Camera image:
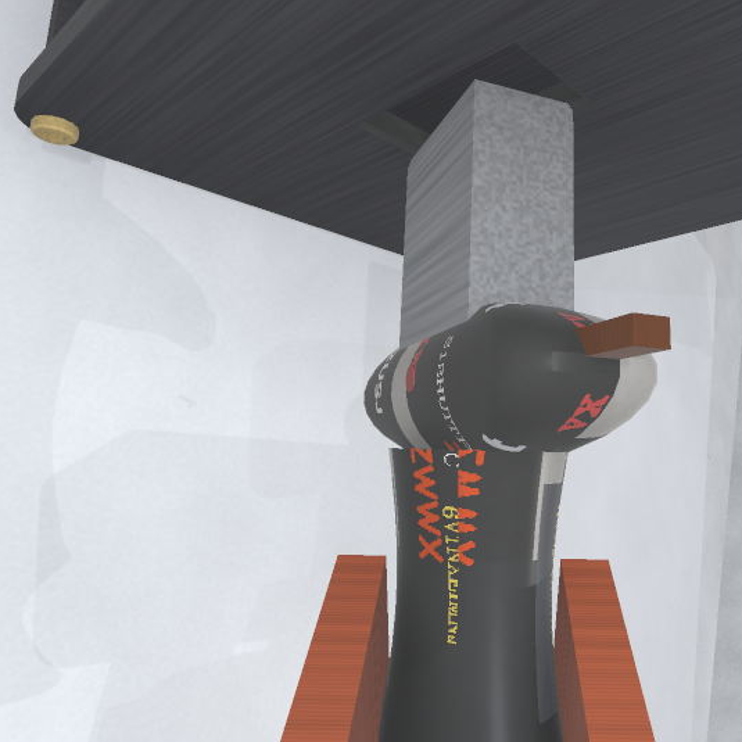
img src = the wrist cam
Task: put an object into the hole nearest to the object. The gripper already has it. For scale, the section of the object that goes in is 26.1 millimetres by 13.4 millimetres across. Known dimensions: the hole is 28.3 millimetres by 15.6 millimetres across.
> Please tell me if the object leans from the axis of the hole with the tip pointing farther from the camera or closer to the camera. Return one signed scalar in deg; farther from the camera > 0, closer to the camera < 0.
-2
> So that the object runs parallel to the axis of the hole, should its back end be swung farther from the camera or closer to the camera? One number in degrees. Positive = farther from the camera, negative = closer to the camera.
-2
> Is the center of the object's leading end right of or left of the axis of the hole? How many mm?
Right, 1.7 mm
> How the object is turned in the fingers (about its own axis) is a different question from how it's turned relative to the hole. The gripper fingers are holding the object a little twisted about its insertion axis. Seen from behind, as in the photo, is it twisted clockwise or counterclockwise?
Clockwise
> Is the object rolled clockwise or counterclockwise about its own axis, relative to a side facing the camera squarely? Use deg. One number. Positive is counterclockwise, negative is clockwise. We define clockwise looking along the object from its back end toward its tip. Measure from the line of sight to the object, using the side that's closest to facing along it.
-23
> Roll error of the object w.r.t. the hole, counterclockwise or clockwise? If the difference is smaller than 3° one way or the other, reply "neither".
Counterclockwise
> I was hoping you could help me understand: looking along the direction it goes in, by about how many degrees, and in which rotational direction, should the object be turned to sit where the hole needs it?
26° clockwise
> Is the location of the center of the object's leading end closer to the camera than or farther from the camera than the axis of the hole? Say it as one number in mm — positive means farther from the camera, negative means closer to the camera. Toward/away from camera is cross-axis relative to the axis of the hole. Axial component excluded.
-1.9
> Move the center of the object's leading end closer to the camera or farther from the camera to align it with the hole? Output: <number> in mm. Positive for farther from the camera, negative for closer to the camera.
1.9
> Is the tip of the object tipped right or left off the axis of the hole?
Right
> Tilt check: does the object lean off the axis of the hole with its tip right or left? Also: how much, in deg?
Right, 2°
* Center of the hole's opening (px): (470, 114)
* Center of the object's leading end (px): (482, 134)
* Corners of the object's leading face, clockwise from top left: (475, 79), (568, 103), (487, 175), (411, 159)
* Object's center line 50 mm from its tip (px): (473, 506)
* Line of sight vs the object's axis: 63°
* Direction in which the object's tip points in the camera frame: [0.02, -0.98, 0.20]
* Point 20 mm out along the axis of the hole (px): (470, 246)
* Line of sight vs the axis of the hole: 59°
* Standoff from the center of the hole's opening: 4.2 mm
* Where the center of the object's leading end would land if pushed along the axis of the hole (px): (482, 107)
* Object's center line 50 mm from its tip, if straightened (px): (485, 507)
